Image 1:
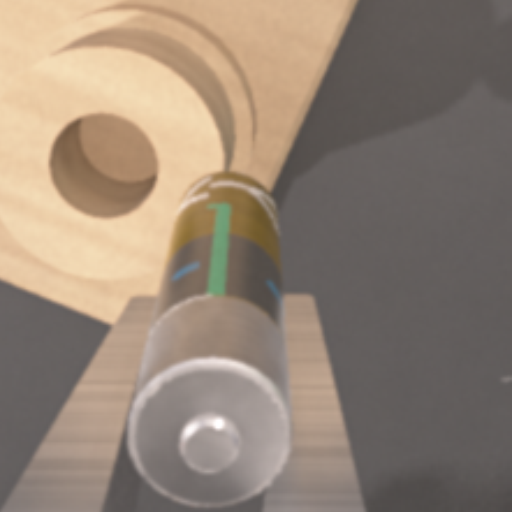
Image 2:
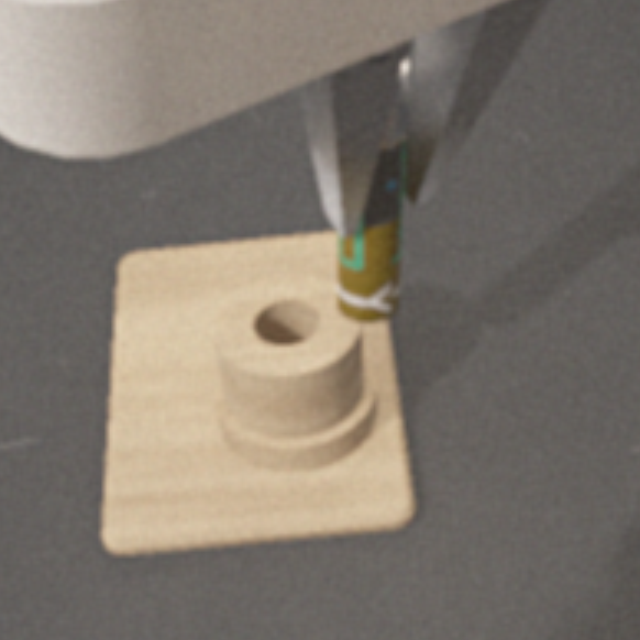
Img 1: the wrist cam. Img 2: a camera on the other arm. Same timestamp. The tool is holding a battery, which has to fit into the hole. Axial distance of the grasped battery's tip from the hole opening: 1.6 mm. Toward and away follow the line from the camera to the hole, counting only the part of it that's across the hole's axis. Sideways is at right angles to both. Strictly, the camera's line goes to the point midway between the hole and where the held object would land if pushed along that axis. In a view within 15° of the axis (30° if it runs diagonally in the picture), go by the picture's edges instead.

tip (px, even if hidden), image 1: (227, 218)
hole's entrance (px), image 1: (103, 166)
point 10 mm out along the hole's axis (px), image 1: (82, 193)
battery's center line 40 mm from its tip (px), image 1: (212, 406)
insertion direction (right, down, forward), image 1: [0.00, -0.23, 0.97]
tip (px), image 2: (367, 305)
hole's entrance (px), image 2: (286, 323)
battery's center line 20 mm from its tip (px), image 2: (369, 205)
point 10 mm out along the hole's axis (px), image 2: (280, 277)
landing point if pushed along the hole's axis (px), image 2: (368, 312)
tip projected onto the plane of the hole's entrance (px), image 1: (228, 213)

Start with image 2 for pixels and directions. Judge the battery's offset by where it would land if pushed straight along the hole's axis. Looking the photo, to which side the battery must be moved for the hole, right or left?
Left

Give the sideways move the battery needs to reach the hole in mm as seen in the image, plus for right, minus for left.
-13.9 mm

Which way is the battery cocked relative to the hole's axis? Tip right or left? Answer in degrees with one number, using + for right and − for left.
-3.5

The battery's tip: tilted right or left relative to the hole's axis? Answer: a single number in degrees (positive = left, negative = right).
3.5
